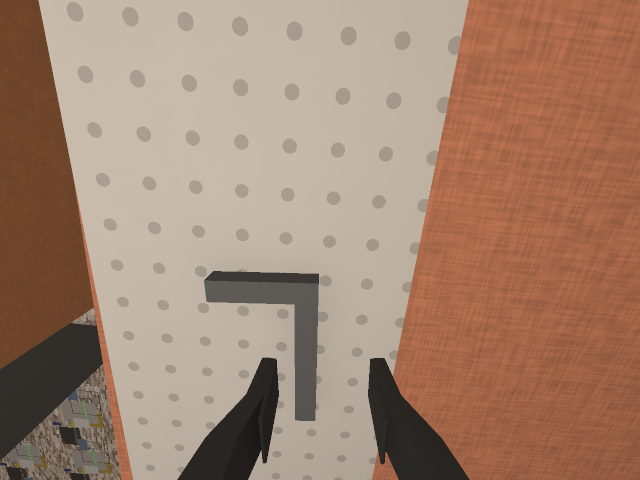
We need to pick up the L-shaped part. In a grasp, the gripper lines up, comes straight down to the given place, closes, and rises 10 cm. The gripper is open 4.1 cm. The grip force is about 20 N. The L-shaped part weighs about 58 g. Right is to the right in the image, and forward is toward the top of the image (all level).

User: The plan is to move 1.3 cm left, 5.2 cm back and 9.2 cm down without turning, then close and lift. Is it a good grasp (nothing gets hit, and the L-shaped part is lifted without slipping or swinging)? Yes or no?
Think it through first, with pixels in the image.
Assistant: Open fingertips: (283, 338) and (332, 338)
Their height above the table: 0.8 cm
Way in: clear.
The fingers overlap it by 0.9 cm from their tips.
Width at the pads: 1.7 cm
Once gripped, the pads press on it head-on.
Weight: about 58 g
Center of mass: (289, 331), 1.6 cm horizontally from the middle of where it's gripped
The pads can hold that.
Answer: Yes

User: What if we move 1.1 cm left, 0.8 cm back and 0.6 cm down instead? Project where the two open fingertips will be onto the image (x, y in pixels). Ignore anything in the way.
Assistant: (258, 380) and (343, 380)

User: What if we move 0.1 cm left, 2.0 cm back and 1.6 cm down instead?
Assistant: (282, 382) and (359, 382)
